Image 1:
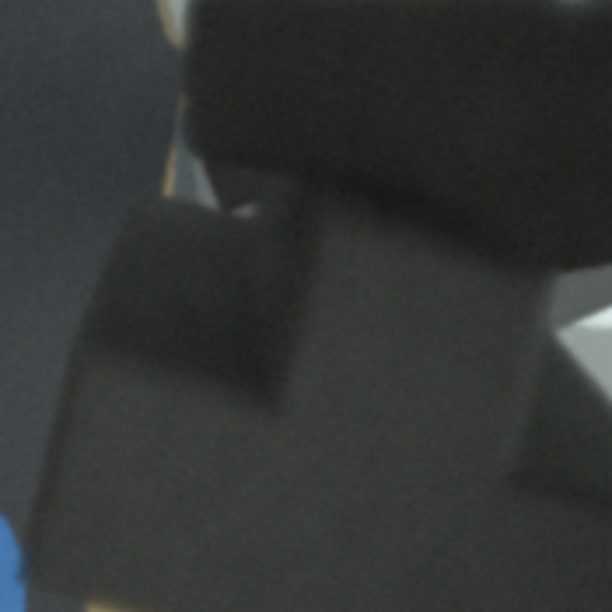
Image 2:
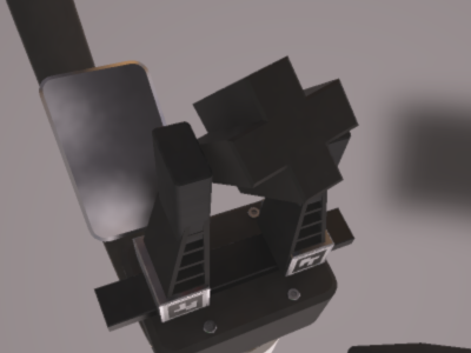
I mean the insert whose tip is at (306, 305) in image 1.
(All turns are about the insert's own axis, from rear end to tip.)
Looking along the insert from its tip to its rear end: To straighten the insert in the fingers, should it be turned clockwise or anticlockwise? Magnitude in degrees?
13 degrees clockwise
